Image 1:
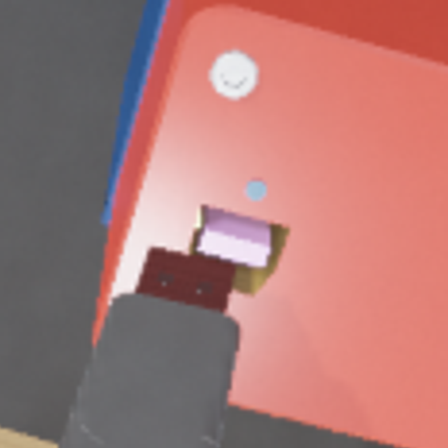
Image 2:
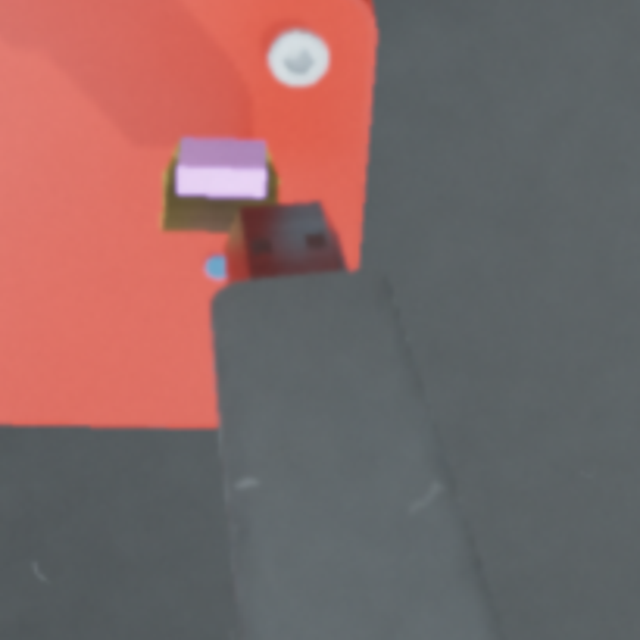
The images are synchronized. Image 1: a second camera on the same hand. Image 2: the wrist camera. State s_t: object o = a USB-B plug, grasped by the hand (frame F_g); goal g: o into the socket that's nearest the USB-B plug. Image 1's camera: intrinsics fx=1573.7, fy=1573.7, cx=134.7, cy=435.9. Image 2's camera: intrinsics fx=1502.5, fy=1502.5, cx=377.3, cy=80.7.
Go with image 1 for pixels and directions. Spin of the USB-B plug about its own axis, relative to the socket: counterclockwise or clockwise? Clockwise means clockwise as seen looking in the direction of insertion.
counterclockwise
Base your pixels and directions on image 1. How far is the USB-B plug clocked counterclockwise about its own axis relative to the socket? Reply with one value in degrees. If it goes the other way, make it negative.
5
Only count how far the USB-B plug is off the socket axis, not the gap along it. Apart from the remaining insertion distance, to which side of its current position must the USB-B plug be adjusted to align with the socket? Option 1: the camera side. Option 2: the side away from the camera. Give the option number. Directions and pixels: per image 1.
2
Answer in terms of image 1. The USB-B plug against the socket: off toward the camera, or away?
toward the camera
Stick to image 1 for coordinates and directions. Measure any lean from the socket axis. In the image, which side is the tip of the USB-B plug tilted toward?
Right
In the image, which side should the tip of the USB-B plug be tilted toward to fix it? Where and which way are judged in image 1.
Left
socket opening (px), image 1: (234, 252)
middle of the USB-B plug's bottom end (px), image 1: (185, 288)
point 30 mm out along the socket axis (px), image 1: (235, 423)
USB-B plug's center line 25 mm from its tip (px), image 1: (144, 439)
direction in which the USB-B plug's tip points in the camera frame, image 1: [0.15, -0.54, 0.83]
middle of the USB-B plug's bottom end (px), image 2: (282, 248)
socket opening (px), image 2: (221, 187)
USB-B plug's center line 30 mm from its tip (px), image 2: (343, 543)
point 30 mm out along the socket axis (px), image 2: (203, 448)
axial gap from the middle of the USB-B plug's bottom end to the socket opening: 9.0 mm
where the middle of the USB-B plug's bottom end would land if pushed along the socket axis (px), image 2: (281, 184)
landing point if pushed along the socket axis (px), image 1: (188, 244)
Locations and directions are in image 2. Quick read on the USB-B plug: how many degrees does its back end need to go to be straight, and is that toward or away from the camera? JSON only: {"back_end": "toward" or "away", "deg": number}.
{"back_end": "away", "deg": 2}
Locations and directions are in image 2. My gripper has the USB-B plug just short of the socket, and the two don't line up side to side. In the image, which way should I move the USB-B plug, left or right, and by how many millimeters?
Left, 4.5 mm
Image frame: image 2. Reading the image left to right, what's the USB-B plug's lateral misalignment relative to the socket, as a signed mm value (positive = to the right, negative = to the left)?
+4.5 mm
